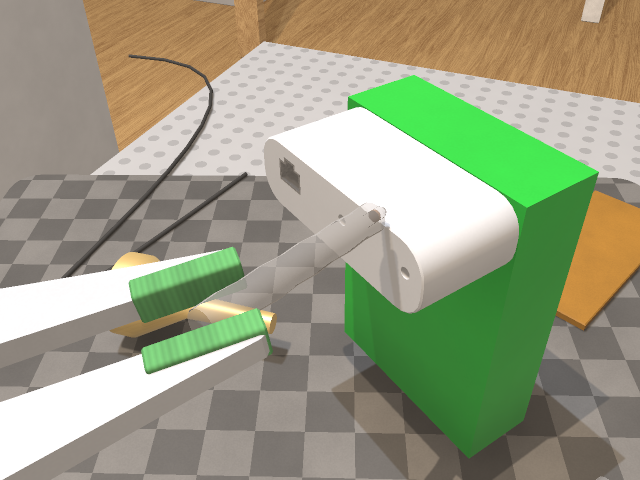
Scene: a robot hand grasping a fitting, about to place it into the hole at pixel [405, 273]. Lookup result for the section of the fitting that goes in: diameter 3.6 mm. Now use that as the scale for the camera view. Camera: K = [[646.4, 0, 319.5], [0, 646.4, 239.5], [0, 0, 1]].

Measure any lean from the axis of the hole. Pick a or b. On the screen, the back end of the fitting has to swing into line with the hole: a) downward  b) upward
b
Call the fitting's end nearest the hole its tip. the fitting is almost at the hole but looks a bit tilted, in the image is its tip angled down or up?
its tip is angled up.
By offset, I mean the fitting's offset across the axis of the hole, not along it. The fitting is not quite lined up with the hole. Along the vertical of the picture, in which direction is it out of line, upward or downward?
Upward
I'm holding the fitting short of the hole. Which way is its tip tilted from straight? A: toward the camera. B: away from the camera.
B
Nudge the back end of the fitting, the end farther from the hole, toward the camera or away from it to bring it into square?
Away from it
